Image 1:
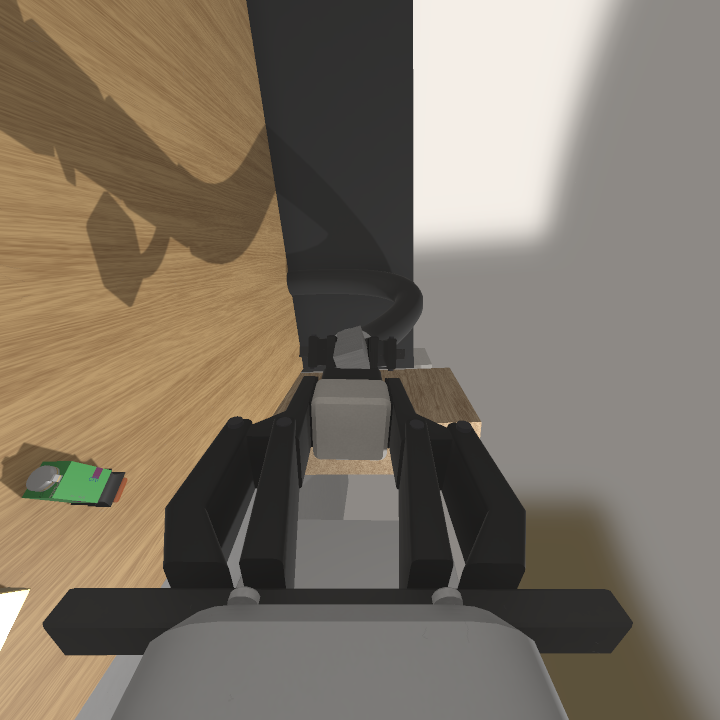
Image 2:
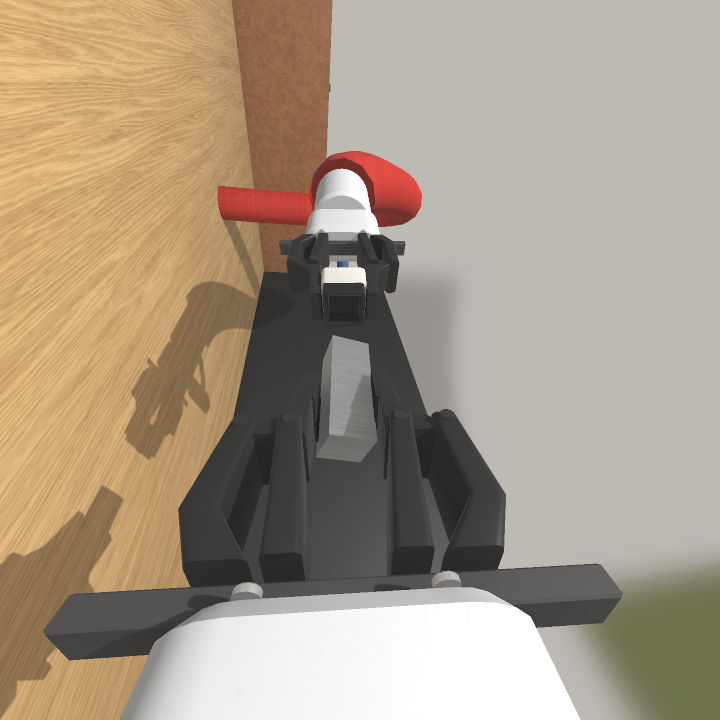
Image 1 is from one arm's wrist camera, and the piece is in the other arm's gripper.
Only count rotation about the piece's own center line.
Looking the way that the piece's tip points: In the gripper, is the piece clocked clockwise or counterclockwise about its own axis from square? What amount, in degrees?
19° clockwise
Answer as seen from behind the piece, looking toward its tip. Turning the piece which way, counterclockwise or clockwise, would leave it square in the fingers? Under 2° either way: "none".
counterclockwise
